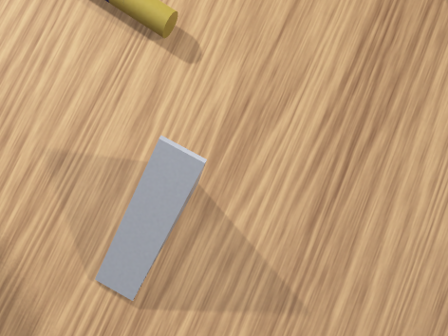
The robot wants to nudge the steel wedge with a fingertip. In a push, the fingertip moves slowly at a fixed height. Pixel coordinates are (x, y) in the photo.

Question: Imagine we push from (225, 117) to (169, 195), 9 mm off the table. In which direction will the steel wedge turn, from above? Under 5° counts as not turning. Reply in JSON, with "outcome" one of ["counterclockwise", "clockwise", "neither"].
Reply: {"outcome": "neither"}
